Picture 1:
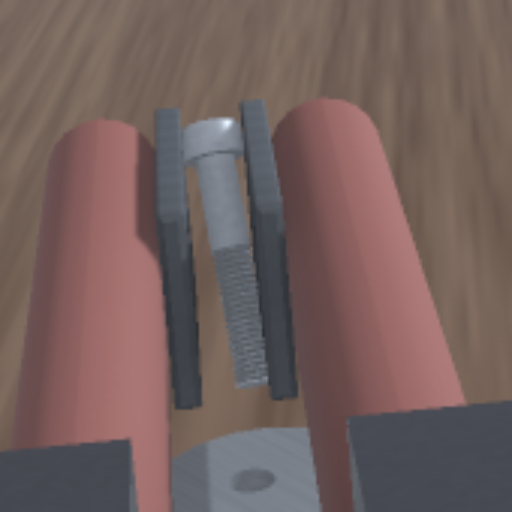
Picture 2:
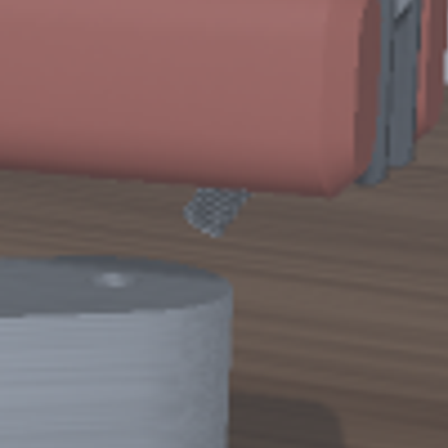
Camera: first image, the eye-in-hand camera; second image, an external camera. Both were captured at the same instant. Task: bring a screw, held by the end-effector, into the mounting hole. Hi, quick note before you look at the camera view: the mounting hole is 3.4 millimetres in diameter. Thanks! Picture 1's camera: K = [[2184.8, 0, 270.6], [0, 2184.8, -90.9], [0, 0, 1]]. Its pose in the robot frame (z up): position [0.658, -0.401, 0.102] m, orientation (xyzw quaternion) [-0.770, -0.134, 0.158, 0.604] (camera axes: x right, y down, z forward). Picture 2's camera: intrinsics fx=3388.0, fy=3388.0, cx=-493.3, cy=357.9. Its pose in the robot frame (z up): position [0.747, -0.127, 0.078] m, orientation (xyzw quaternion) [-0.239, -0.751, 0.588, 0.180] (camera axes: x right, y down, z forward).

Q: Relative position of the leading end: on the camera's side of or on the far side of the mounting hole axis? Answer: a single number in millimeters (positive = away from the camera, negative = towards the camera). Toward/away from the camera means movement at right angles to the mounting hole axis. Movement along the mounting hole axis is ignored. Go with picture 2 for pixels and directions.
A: -2.7
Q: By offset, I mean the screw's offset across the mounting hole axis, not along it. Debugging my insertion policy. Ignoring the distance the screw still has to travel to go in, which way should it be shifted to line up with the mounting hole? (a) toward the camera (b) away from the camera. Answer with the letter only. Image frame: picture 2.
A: b
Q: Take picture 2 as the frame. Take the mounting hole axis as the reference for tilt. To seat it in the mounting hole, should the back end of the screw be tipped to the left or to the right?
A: left
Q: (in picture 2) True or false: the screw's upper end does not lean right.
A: false
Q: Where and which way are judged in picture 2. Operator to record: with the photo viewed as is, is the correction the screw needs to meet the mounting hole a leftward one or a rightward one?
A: Leftward
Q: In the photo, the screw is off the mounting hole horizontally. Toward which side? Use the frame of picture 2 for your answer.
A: The right side
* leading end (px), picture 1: (256, 384)
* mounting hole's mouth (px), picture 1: (251, 480)
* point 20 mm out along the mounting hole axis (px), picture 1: (226, 206)
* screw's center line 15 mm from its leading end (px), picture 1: (218, 180)
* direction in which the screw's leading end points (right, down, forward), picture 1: [0.19, 0.93, -0.32]
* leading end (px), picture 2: (201, 224)
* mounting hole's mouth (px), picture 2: (114, 279)
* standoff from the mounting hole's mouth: 4.3 mm
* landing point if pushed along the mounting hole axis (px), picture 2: (198, 292)
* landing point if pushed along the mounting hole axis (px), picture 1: (261, 440)
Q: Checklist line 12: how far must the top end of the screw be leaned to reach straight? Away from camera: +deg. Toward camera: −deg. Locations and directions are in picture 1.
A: -31.9°
